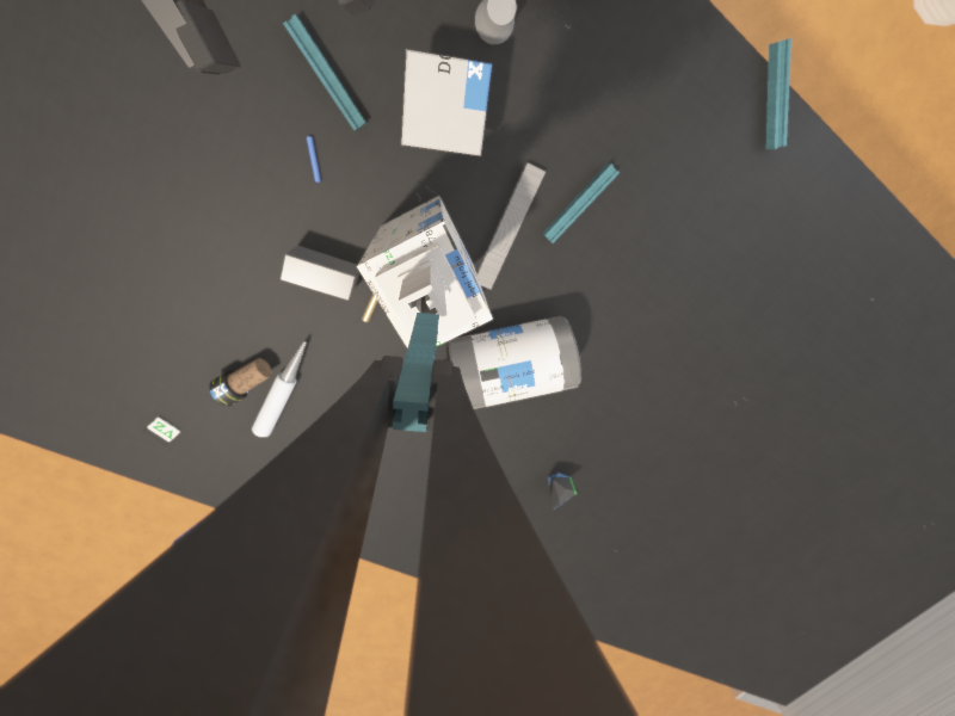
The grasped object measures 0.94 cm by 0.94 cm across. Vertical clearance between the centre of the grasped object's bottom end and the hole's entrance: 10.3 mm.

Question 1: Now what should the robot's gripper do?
Tilt the grasped object's rear end 4° right, pivoting on its leading end. Twist it 32° counterclockwise, as seen from its rear end. Move the grasped object 2.1 mm left and 3.3 mm toward the camera. Then push it straight in.
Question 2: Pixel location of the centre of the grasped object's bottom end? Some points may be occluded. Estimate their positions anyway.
[427, 323]
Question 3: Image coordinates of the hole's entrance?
[423, 308]
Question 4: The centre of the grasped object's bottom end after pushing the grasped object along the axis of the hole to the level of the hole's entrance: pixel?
[427, 315]
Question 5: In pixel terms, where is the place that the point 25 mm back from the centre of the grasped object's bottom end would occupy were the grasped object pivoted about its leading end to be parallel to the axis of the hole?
[427, 348]
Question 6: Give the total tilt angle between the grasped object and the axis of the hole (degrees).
4
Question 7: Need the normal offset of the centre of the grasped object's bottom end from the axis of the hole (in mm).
3.9
